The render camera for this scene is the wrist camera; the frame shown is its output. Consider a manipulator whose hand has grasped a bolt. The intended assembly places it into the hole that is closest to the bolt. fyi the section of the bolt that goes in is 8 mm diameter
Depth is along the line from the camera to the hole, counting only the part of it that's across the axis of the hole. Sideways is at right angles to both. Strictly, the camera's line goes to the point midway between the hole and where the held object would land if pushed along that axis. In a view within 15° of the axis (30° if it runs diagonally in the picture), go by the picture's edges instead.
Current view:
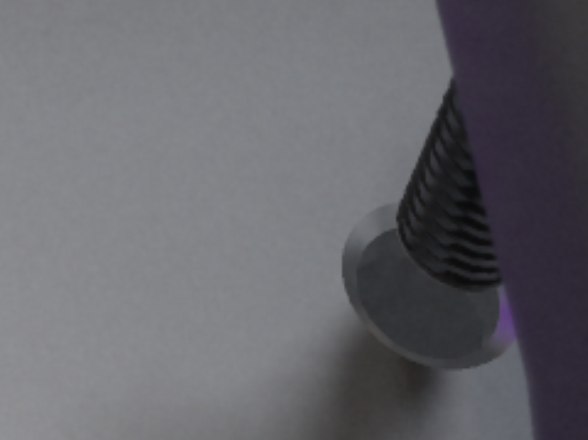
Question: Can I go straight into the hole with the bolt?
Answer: No. Tilt the bolt's rear end 3 deg towards the camera, pivoting on its tip. Move the bolt 1.8 mm away from the camera. Then guide it straight in.
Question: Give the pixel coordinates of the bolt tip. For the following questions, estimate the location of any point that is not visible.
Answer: (457, 238)
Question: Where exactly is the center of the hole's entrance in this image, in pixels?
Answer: (432, 282)
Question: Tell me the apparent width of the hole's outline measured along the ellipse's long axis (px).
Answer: 155
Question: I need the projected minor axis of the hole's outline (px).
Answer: 120
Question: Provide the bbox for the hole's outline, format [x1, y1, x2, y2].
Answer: [360, 218, 504, 350]
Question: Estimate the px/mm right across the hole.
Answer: 16.4
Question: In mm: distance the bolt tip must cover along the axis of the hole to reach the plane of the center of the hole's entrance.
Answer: 9.1 mm
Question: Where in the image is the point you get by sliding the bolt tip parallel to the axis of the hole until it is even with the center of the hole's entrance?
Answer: (422, 303)
